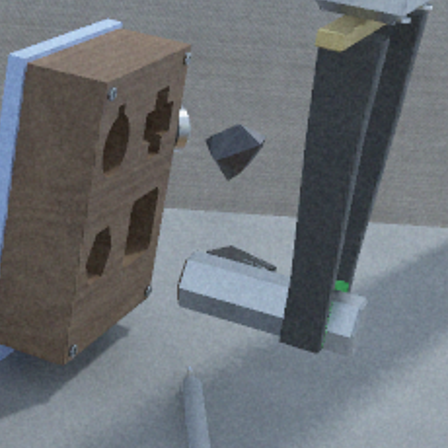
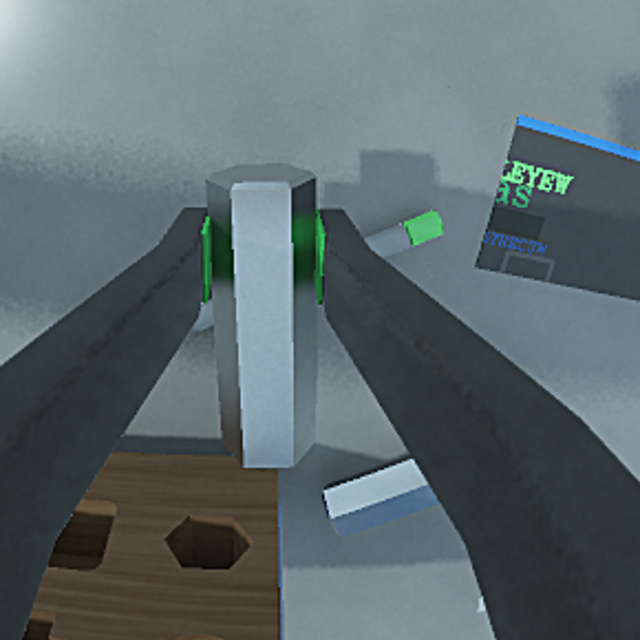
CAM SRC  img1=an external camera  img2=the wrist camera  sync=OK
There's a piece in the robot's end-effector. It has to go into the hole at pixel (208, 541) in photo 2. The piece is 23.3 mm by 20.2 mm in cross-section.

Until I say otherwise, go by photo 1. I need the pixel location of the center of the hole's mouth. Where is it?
(98, 255)
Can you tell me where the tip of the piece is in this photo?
(185, 277)
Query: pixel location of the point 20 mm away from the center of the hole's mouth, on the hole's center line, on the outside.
(142, 269)
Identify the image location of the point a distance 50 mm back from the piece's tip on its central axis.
(309, 313)
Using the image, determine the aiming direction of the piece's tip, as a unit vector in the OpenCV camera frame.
[-0.88, -0.24, 0.41]
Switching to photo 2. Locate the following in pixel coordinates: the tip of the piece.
(268, 446)
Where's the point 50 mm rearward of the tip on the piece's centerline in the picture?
(263, 259)
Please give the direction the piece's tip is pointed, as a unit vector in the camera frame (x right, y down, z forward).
[0.03, 0.95, 0.32]
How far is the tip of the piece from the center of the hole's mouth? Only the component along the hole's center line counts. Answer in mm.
44.1 mm
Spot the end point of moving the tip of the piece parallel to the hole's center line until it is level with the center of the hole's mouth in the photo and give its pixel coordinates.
(266, 564)
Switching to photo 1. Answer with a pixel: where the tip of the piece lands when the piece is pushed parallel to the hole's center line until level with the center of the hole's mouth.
(84, 247)
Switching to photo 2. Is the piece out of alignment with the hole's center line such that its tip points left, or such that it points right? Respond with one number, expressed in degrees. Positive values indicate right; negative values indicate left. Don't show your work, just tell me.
+2
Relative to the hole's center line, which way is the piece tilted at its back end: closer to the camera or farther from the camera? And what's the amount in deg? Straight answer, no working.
0°
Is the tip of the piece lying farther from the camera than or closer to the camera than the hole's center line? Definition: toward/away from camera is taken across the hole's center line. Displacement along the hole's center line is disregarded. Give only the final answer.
Closer
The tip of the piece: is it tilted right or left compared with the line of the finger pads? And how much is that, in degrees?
Right, 2°
